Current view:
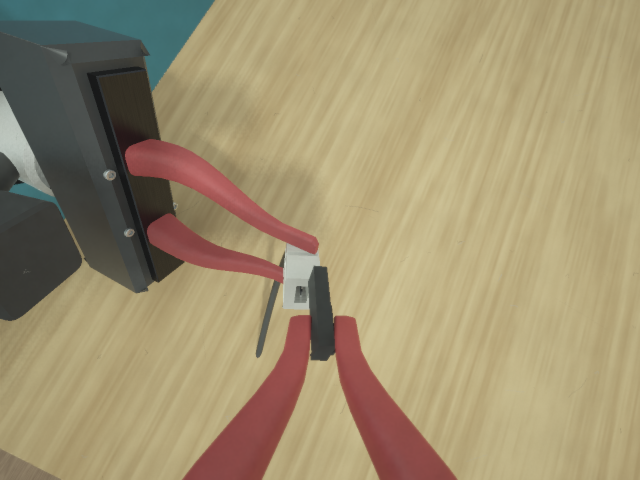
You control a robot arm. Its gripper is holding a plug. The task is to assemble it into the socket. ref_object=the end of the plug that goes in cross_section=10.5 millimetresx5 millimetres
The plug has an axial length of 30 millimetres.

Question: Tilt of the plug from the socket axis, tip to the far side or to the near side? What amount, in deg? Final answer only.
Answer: 8° to the near side
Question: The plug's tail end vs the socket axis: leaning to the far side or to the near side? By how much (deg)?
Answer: 8° to the far side
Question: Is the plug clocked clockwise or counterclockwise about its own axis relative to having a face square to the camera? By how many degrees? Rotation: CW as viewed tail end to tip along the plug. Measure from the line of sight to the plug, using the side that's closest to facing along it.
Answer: 15° clockwise
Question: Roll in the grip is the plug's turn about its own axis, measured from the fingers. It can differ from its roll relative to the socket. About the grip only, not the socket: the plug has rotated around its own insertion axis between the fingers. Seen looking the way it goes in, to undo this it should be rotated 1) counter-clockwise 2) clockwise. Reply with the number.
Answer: 1
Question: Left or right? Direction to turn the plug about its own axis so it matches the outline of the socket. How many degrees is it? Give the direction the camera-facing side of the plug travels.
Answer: 4° left
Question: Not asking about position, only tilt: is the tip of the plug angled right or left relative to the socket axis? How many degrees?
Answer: 0°
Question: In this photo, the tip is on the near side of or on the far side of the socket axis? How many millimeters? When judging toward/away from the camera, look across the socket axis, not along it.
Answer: 13 mm to the near side
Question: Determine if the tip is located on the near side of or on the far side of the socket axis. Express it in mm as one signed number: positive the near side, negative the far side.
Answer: 13
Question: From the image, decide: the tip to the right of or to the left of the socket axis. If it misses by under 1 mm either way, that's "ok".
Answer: Right
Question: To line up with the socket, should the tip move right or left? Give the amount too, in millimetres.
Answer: 7 mm left
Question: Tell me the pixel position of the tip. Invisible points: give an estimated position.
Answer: (317, 273)
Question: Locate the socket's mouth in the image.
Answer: (301, 294)
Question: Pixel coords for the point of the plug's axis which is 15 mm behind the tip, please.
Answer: (319, 310)
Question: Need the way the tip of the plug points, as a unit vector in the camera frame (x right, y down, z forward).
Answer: [-0.07, -0.75, 0.66]
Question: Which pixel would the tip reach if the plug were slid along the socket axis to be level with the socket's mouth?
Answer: (317, 271)
